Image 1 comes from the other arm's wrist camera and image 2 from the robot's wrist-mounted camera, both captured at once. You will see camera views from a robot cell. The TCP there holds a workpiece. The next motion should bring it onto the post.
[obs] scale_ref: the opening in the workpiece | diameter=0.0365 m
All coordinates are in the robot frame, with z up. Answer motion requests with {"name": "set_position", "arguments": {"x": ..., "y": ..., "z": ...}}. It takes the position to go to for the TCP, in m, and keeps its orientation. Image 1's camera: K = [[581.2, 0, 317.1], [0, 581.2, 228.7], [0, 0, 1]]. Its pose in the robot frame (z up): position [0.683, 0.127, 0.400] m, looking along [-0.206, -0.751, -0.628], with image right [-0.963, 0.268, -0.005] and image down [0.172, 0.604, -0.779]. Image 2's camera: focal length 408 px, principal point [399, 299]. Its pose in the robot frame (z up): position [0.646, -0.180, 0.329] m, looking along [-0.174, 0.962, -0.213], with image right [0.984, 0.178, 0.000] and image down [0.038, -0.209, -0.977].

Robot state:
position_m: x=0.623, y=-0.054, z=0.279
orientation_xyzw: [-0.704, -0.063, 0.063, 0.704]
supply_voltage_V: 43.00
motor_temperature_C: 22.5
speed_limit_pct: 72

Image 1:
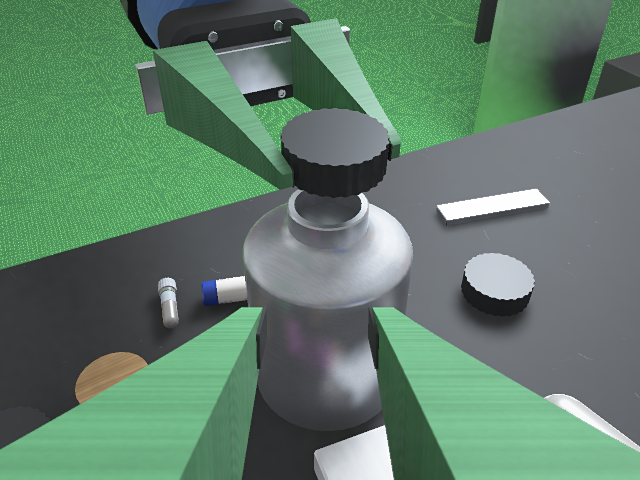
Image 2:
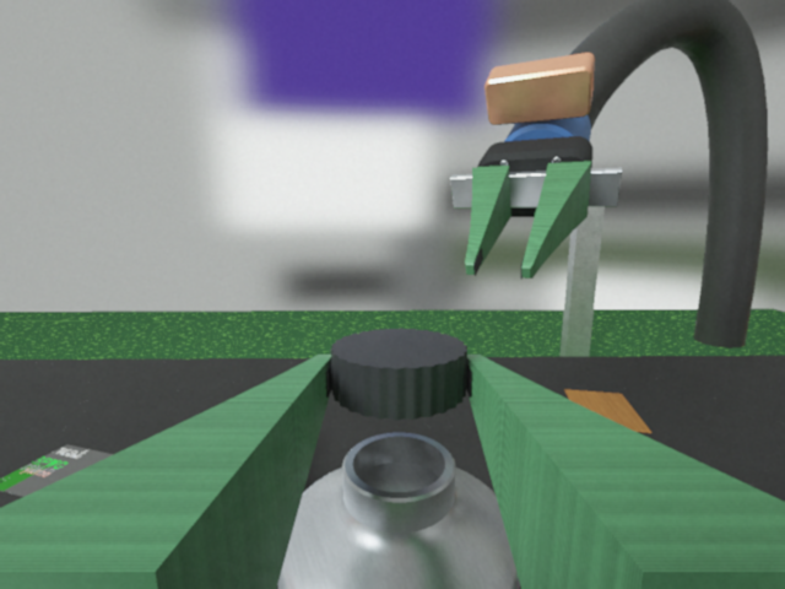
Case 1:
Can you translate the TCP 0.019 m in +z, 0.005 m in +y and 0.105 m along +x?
{"name": "set_position", "arguments": {"x": 0.728, "y": -0.049, "z": 0.298}}
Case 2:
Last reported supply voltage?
43.00 V
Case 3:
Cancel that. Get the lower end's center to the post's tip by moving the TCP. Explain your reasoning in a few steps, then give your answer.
Now at x=0.623, y=-0.054, z=0.279
Move by x=0.001, y=-0.005, z=-0.022
x: 0.623 + 0.001 = 0.624
y: -0.054 - 0.005 = -0.059
z: 0.279 - 0.022 = 0.257
Answer: {"name": "set_position", "arguments": {"x": 0.624, "y": -0.059, "z": 0.257}}
